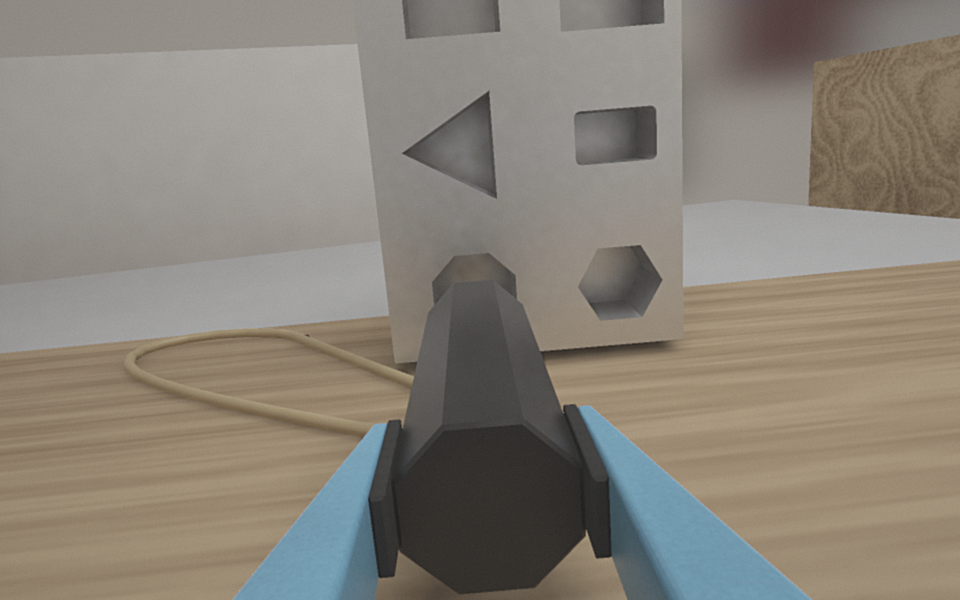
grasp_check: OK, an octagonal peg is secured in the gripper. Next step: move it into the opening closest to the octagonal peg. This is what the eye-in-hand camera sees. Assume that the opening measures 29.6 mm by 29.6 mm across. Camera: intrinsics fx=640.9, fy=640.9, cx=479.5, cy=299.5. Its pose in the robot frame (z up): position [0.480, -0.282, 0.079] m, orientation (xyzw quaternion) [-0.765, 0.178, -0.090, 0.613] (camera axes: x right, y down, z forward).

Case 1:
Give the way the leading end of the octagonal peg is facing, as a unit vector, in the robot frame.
[0.36, 0.93, 0.00]
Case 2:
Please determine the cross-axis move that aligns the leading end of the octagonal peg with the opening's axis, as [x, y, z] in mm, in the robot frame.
[0.2, -0.1, -0.2]
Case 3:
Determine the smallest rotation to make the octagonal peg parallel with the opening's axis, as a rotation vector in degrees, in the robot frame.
[0, 0, 0]
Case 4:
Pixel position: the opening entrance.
(475, 295)
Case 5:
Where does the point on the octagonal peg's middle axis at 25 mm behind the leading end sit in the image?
(478, 353)
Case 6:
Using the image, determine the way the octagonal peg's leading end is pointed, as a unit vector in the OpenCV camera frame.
[-0.02, -0.23, 0.97]
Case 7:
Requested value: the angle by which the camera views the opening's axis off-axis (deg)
13
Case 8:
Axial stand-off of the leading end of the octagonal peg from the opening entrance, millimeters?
Unclear when looking along the axis: probably 34 to 58 mm. A side view would help.
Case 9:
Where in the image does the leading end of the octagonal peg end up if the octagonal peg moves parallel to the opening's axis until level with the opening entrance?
(474, 295)
